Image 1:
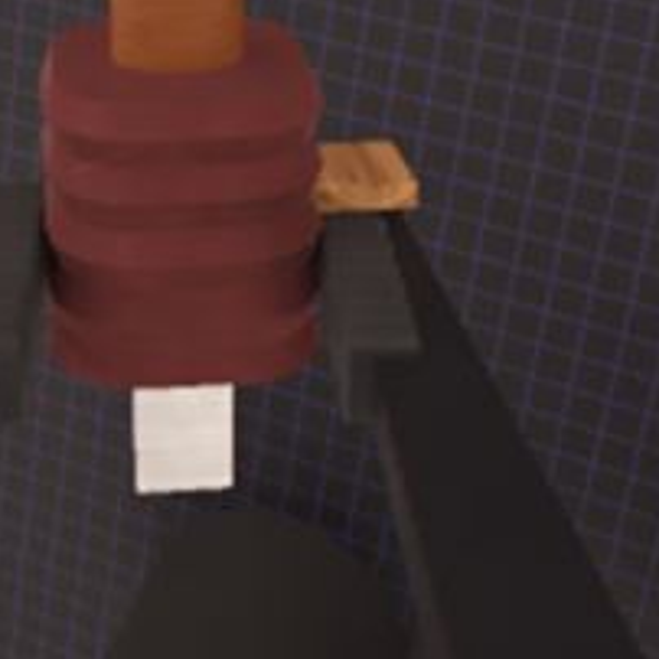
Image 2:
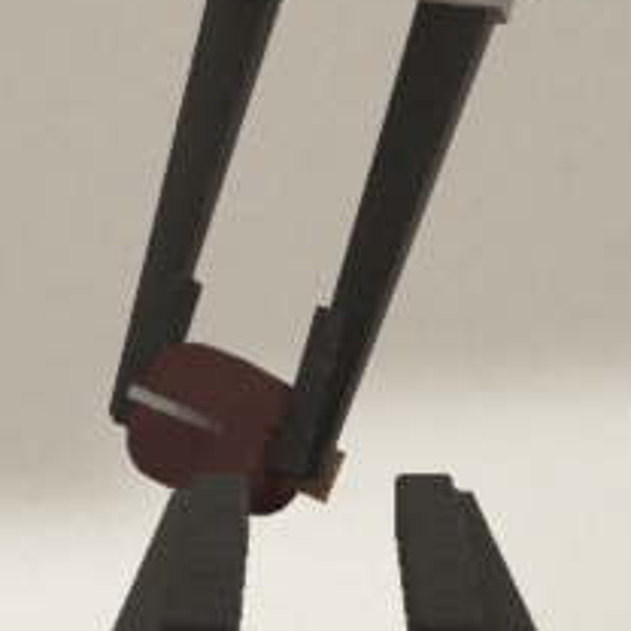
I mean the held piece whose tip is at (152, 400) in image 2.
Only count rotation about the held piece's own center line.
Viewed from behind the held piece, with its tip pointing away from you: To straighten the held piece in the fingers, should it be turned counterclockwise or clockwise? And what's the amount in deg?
6 deg clockwise

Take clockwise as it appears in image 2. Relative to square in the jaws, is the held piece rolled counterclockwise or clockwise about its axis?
clockwise

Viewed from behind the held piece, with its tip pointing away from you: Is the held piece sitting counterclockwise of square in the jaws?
yes
